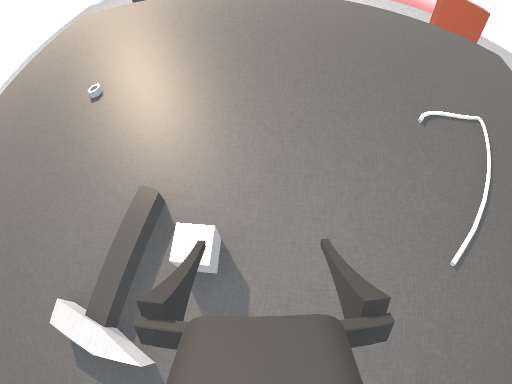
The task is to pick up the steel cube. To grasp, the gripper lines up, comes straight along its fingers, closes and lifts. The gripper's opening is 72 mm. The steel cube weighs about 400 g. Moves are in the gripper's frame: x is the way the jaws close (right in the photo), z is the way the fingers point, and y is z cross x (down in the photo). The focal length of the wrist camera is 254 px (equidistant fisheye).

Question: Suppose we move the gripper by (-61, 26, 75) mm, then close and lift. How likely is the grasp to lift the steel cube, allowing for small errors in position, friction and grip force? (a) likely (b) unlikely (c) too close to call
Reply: a

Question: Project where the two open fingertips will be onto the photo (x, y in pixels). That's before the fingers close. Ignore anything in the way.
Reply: (163, 229) and (236, 230)

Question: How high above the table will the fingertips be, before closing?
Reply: 27 mm
